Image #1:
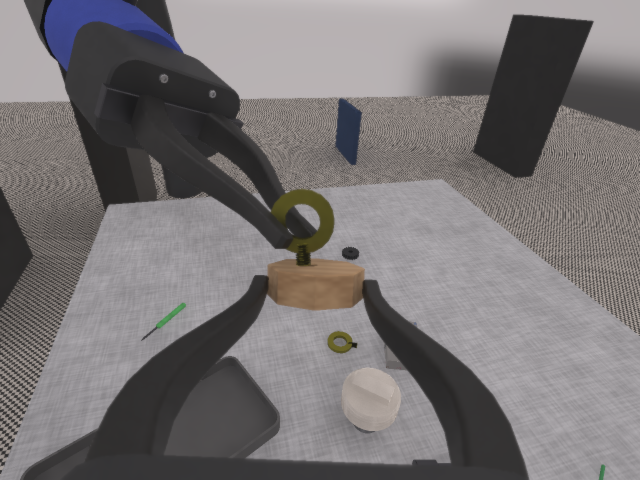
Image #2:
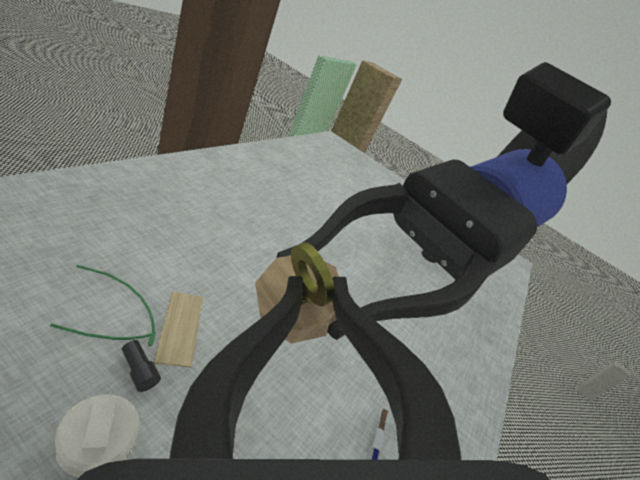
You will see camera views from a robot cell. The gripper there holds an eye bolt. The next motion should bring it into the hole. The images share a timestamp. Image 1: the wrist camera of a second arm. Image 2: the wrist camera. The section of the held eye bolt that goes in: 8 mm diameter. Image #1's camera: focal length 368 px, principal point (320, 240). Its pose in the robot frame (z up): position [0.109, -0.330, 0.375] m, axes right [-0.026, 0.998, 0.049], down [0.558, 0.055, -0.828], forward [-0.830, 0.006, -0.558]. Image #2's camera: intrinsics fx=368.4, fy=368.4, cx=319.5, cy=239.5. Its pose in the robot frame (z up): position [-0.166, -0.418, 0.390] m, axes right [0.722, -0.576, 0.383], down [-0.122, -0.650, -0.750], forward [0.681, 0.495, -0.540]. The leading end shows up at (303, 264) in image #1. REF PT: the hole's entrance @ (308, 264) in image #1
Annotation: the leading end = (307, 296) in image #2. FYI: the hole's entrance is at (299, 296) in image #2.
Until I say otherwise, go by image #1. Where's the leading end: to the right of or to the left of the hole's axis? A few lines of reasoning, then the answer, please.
Leading end at (303, 264), hole at (308, 264)
Gap along the axis ≈ 0.5 mm
Pushed straight in, it lands at (303, 265)
Its miss has a component of 4.7 px to the left
Scale that way ≈ 1.94 px/mm
Offset = 4.7 / 1.94 = 2.4 mm
So: Left
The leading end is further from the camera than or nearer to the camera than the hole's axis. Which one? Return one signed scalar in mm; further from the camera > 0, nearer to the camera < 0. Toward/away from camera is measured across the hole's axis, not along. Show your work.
Image #1: leading end at (303, 264), hole at (308, 264)
Image #2: leading end at (307, 296), hole at (299, 296)
Let g be the gap along the axis, d the offset away from image #1's camera, and s the offset to the right in image #1
s ≈ -2.4 mm
In image #1 it looks 0.0 mm out along the axis: 0.98 g + 0.17 d = 0.0
In image #2 it looks 4.1 mm across the axis (right is positive): -0.85 d - 0.52 s = 4.1
Solving: g = 0.6 mm, d = -3.4 mm
So: -3.4
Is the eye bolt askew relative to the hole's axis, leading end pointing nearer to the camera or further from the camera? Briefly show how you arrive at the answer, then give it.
If it were straight, the eye bolt would be seen about 80° from end-on
It's seen about 75° from end-on
Its rear end leans 80 - 75 = 5° nearer to the camera, so its leading end points further from the camera
So: Further
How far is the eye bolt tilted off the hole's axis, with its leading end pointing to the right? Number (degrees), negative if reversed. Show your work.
Leading end at (303, 264)
30 mm back along its center line: (301, 205)
If it were straight, that would be at (305, 205)
The difference has a component of 3.9 px to the left
At about 2.01 px/mm, that's 3.9 / 2.01 = 1.9 mm
Its rear end leans asin(1.9 / 30) = 4° that way, so its leading end points to the right
So: 4
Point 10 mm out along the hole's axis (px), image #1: (309, 245)
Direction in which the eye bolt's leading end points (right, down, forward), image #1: [0.02, 0.98, 0.20]
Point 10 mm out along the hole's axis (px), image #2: (299, 287)
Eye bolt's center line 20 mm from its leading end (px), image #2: (311, 277)
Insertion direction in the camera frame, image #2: [-0.01, 0.60, 0.80]
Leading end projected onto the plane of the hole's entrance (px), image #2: (307, 296)
